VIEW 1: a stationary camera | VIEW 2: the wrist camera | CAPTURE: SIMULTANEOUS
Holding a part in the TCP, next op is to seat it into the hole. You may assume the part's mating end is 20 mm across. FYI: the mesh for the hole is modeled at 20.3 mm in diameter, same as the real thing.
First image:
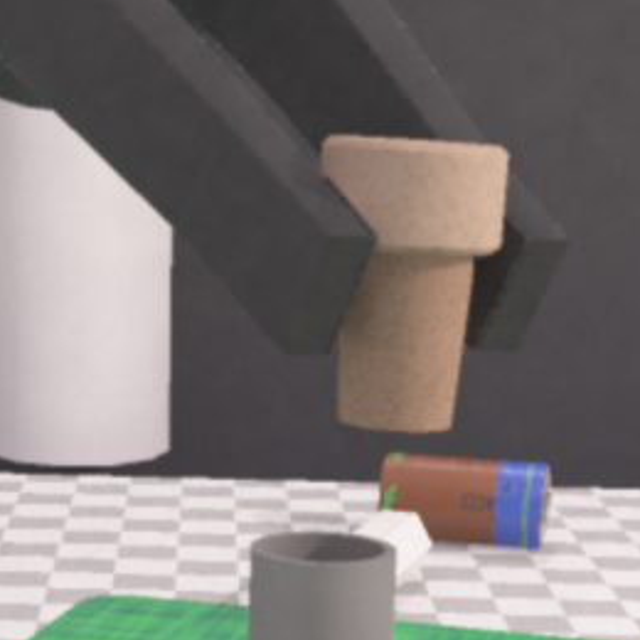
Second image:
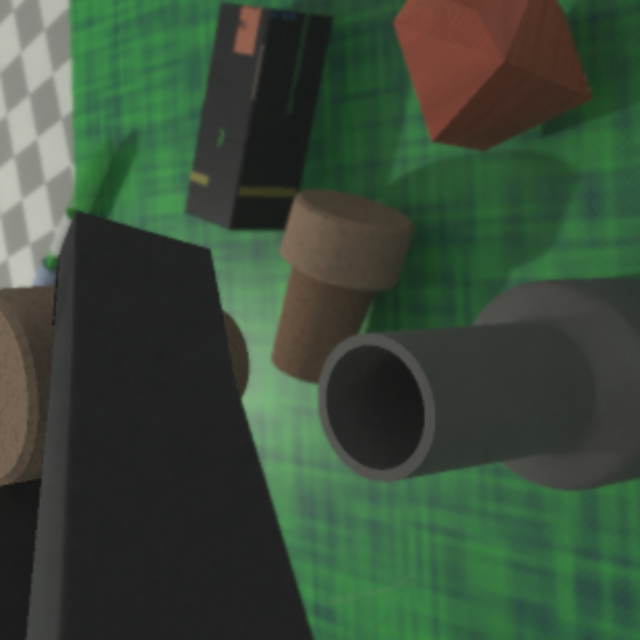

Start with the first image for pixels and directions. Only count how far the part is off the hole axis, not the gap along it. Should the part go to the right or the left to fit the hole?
It should go to the left.
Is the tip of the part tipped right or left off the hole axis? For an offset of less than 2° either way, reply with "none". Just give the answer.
none
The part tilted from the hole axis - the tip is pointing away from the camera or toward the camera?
Toward
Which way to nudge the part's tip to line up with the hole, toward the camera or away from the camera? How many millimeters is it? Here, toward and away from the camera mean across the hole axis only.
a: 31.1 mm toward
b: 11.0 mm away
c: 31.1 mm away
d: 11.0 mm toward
b
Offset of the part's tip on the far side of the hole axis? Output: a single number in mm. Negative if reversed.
-11.0
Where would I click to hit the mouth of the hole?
(323, 547)
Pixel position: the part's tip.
(394, 422)
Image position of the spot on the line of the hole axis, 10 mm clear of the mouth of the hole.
(326, 487)
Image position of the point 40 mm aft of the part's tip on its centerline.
(414, 158)
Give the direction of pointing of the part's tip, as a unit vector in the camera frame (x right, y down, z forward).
[-0.06, 0.96, 0.27]
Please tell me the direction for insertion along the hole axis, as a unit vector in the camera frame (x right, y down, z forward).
[-0.03, 0.96, 0.29]
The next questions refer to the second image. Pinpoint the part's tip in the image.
(213, 359)
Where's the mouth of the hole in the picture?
(372, 407)
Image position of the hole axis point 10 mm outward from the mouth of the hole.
(329, 412)
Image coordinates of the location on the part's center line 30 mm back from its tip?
(56, 378)
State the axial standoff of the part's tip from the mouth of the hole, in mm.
23.0 mm
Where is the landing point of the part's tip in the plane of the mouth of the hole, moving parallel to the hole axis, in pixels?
(314, 350)
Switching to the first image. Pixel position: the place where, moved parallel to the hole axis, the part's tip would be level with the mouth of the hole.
(387, 566)
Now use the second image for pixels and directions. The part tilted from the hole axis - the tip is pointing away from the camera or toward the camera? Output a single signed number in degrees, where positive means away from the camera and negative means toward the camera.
-1
